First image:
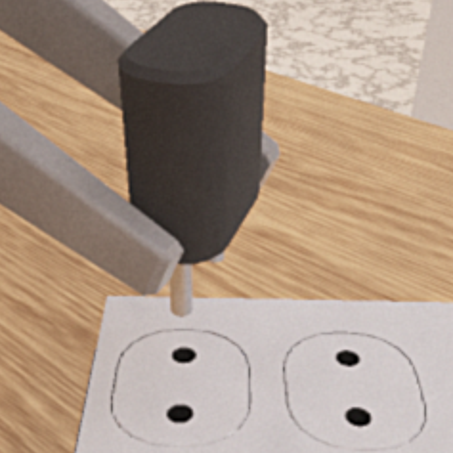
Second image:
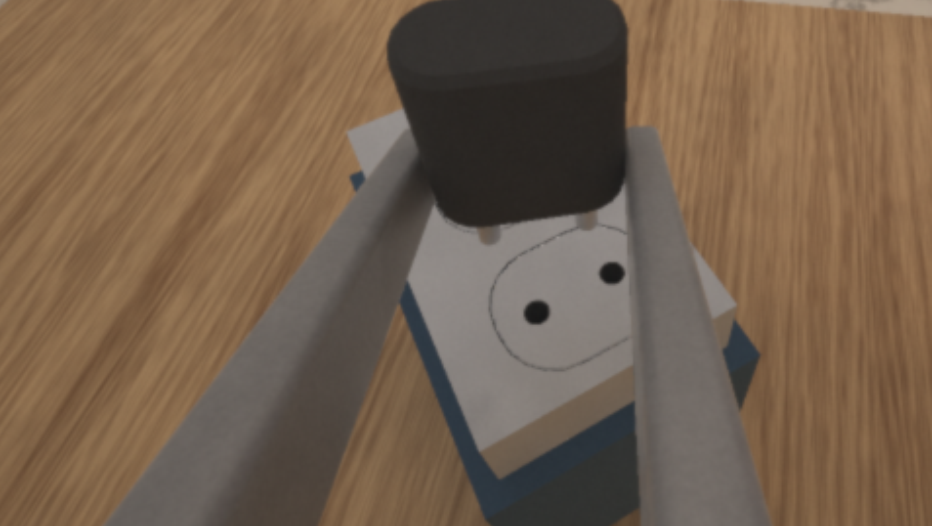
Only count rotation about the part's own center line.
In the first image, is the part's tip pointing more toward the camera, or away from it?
away

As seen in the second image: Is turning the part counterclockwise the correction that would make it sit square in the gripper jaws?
no

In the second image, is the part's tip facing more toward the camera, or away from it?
away

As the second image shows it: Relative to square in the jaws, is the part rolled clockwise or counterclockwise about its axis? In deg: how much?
counterclockwise, 9 degrees
